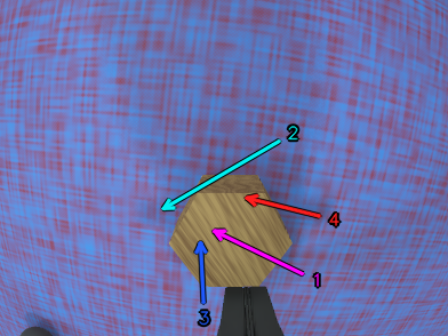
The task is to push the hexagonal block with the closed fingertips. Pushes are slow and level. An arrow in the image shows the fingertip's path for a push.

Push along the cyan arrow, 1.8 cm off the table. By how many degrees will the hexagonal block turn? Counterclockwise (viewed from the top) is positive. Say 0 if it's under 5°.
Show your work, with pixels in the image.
The push goes from (278, 141) to (163, 208).
In the image, it goes mostly left.
The center of mass is at (230, 230). Projected to the push's height, it's at (230, 236).
The push's line passes above the center of mass.
Pushing left, above the center of mass, turns it counterclockwise.
Answer: 25
